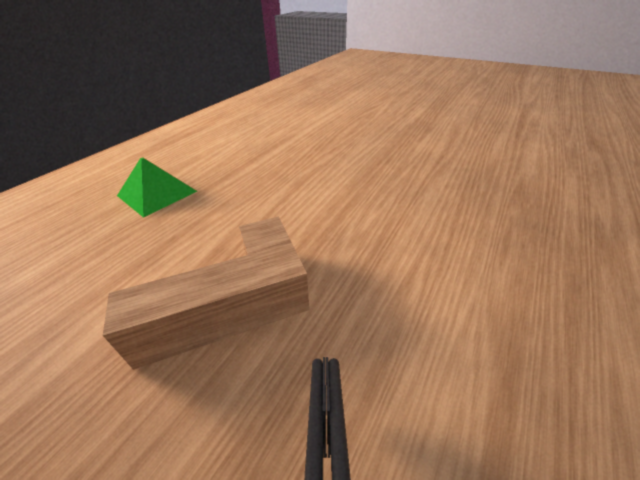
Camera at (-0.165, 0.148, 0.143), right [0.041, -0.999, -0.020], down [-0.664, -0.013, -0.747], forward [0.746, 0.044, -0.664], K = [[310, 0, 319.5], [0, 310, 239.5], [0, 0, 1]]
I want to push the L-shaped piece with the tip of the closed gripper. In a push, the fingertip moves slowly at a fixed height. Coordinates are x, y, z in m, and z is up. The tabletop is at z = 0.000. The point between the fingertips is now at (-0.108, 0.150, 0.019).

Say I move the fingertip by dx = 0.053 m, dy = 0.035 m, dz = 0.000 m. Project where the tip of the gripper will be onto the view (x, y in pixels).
(262, 275)

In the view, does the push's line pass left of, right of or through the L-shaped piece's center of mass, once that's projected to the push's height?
Right of it

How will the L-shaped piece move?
It slides, and turns counterclockwise by about 20° (seen from above).
